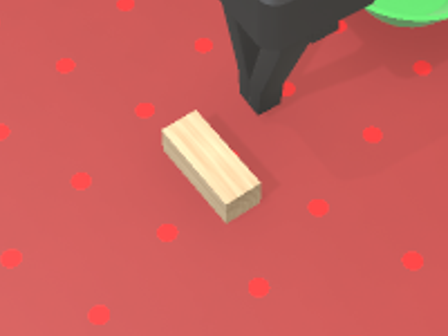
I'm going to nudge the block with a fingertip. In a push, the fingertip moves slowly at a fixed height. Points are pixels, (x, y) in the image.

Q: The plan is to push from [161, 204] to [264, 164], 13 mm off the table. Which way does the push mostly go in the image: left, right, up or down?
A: right

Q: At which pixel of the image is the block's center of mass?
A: [210, 166]

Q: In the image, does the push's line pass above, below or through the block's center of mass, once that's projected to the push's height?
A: Below it

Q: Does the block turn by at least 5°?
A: Yes.
